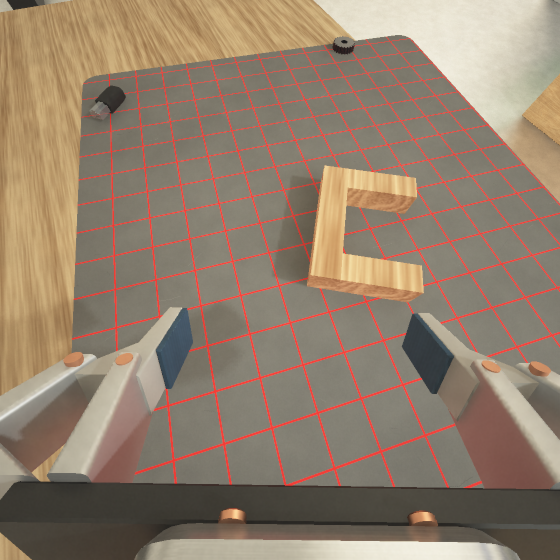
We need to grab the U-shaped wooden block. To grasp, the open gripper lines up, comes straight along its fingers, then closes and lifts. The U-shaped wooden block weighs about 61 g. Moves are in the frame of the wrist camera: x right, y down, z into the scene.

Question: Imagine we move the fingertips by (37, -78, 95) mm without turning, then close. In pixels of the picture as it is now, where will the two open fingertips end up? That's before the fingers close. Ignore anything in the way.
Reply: (277, 210) and (392, 213)

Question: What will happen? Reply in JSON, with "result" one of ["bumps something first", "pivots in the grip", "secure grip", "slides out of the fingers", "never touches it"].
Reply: {"result": "secure grip"}

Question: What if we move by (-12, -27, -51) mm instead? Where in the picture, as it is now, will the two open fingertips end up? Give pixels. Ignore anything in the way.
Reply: (55, 249) and (468, 259)

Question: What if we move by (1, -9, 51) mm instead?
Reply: (220, 296) and (367, 300)
